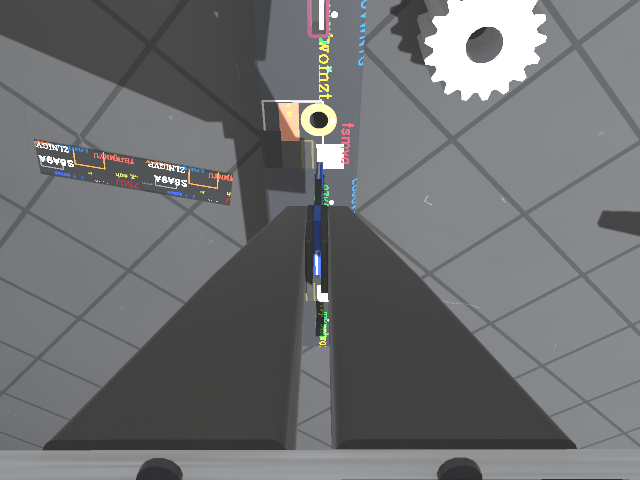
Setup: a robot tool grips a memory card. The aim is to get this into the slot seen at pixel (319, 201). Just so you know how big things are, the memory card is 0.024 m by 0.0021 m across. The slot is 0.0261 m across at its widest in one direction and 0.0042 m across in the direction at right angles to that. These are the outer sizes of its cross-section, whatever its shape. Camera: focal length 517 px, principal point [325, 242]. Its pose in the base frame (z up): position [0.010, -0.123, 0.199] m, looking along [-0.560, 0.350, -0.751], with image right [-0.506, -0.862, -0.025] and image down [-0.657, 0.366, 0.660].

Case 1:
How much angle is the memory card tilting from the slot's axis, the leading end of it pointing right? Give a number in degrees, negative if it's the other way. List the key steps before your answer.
Leading end at [319, 190]
30 mm back along its center line: [317, 246]
If it were straight, that would be at [316, 246]
The difference has a component of 0.5 px right
At about 3.2 px/mm, that's 0.5 / 3.2 = 0.2 mm
Its tail end leans asin(0.2 / 30) = 0° that way
So: 0
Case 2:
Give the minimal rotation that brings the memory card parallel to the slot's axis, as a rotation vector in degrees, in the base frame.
[0, 0, 0]
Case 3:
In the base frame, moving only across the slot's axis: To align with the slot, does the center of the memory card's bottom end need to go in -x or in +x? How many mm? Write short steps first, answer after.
Move right ≈ 0.0 mm, along [-0.55, -0.83, 0.00]
Move away from the camera ≈ 15.2 mm, along [-0.83, 0.55, 0.00]
x: 0.0 × -0.55 + 15.2 × -0.83 = -12.6 mm
So: -x, 12.6 mm
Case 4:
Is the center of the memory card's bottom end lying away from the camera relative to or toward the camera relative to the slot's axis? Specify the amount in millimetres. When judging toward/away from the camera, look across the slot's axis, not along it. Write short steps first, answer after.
Leading end at [319, 190], slot at [319, 201]
Gap along the axis ≈ 13.5 mm
Pushed straight in, it lands at [320, 169]
Its miss has a component of 32.5 px toward the camera
Scale that way ≈ 2.14 px/mm
Offset = 32.5 / 2.14 = 15.2 mm
So: Toward, 15.2 mm
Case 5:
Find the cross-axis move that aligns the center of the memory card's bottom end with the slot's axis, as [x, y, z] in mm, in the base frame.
[-12.7, 8.4, 0.0]
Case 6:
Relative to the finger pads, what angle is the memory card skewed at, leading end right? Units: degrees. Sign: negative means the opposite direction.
+1
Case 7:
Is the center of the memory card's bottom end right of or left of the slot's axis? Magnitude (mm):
0.0 mm
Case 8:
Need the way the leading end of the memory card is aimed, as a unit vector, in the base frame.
[0.00, 0.00, -1.00]
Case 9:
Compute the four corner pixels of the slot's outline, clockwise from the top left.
[313, 174], [324, 174], [324, 227], [314, 227]
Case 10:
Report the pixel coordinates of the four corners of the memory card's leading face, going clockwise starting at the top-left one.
[316, 161], [322, 161], [322, 216], [317, 216]
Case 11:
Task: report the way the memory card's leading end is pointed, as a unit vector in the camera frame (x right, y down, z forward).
[0.02, -0.66, 0.75]
